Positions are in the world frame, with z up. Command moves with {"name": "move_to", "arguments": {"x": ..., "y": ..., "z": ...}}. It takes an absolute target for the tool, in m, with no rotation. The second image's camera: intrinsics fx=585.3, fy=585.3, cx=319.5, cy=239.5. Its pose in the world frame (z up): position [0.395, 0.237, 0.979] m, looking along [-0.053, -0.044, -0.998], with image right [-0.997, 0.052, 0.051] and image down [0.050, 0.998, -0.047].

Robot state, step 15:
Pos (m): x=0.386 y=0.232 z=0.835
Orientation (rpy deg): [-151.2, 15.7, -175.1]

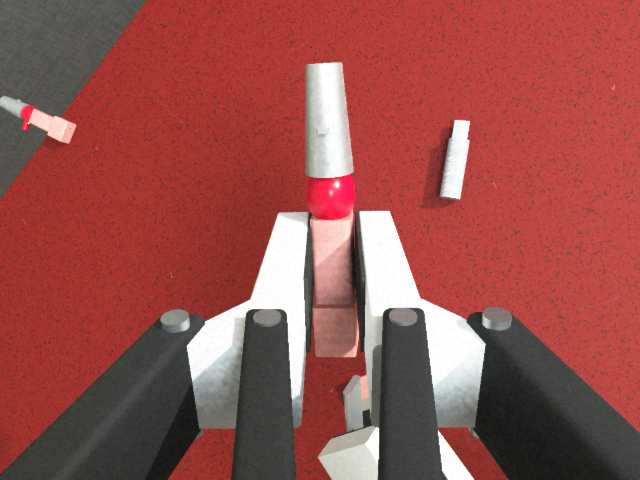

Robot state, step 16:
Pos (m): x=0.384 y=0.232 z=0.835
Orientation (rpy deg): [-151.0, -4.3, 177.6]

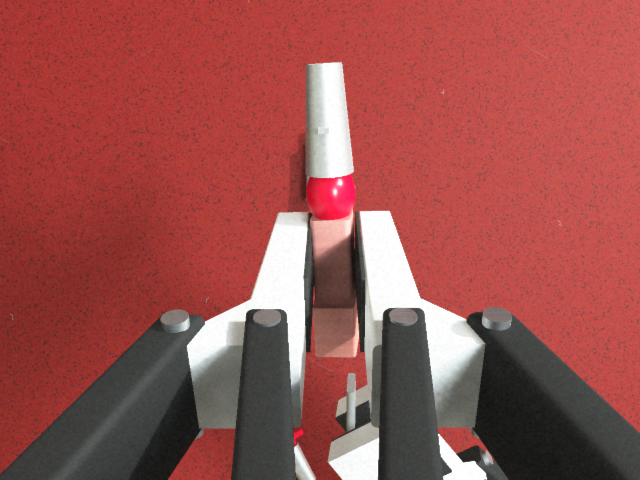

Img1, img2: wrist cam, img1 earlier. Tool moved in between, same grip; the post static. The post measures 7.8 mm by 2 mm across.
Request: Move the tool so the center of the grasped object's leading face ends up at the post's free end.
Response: {"name": "move_to", "arguments": {"x": 0.381, "y": 0.243, "z": 0.830}}
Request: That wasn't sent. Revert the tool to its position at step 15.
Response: {"name": "move_to", "arguments": {"x": 0.386, "y": 0.232, "z": 0.835}}
